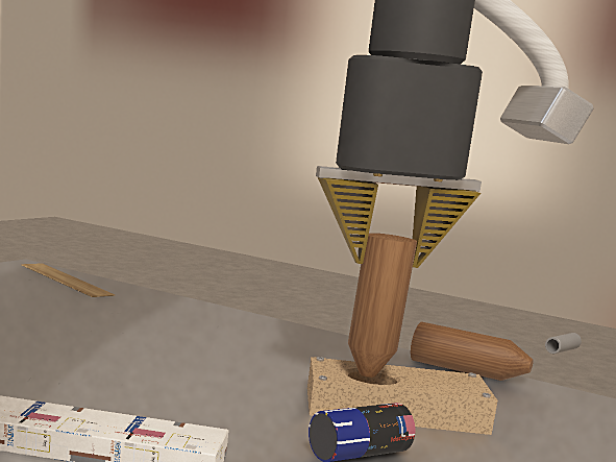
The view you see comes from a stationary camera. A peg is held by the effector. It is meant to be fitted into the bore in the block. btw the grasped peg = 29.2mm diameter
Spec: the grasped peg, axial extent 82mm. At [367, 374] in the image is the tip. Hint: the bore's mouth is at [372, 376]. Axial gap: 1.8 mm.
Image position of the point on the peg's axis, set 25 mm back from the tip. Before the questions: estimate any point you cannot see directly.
[374, 334]

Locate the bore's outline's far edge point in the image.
[373, 369]

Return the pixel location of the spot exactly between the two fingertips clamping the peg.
[386, 265]

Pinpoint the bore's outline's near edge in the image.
[371, 383]

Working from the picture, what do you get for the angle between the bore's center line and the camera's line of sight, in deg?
74

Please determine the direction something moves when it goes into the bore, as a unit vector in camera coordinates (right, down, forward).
[-0.09, 0.96, 0.28]

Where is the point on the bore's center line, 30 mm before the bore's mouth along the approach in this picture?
[379, 327]

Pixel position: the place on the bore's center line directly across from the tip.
[373, 373]

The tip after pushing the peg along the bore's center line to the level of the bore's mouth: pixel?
[367, 377]

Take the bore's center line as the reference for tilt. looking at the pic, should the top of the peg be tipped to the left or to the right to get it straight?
left

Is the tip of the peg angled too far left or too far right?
Too far left

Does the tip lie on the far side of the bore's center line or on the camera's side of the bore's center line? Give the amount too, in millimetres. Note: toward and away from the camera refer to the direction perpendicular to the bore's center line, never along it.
Hard to tell from this view: somewhere between 12.0 mm to the camera's side and 2.0 mm to the camera's side. I'd look again from closer, or from another side.
